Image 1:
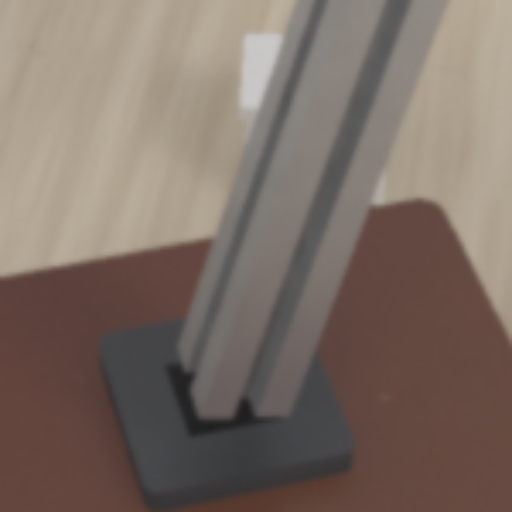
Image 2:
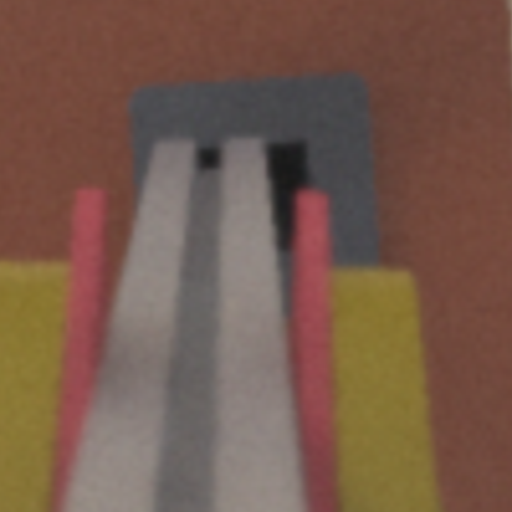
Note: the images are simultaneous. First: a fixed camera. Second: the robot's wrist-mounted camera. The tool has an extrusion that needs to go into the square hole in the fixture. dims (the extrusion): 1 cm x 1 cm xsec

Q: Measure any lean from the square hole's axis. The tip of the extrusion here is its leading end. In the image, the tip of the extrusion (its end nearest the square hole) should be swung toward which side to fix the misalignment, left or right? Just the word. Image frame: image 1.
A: right

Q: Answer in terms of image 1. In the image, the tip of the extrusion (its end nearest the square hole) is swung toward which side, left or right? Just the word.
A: left

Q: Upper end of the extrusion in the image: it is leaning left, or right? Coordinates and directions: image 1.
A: right

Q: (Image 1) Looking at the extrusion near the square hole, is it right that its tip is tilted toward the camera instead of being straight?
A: Yes

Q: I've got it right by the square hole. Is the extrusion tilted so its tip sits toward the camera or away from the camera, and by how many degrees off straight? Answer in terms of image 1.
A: Tip toward the camera, 3°

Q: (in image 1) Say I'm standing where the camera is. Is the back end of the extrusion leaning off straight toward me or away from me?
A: Away

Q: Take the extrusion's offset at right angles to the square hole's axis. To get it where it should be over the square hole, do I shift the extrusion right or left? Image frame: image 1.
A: left

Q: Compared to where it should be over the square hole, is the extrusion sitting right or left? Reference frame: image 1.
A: right

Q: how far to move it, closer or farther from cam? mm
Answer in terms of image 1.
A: farther, 4.2 mm

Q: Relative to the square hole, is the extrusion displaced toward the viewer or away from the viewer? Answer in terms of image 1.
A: Toward the viewer

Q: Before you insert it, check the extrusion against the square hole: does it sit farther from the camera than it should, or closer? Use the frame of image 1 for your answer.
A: Closer
